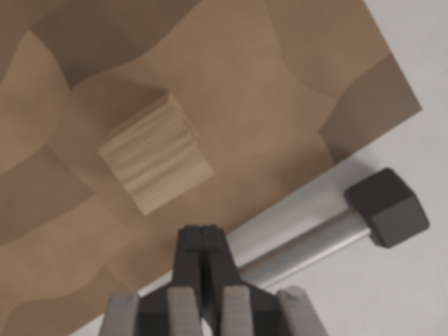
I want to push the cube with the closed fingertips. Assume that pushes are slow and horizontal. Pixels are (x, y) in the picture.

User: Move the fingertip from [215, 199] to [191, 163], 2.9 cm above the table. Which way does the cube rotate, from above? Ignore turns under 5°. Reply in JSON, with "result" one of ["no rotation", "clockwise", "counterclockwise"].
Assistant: {"result": "counterclockwise"}
